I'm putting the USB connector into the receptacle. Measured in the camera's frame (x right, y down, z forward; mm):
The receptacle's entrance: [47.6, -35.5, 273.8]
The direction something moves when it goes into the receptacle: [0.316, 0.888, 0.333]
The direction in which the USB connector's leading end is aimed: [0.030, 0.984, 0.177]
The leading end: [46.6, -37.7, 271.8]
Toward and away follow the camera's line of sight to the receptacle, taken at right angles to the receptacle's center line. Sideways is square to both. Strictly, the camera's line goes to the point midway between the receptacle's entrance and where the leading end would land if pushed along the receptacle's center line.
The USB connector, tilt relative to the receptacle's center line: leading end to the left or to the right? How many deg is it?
left, 15°
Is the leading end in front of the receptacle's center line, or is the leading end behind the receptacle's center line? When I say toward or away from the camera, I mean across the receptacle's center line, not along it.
in front
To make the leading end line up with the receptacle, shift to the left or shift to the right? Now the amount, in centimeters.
left, 0.01 cm
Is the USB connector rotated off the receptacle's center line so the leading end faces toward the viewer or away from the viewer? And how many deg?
toward, 12°
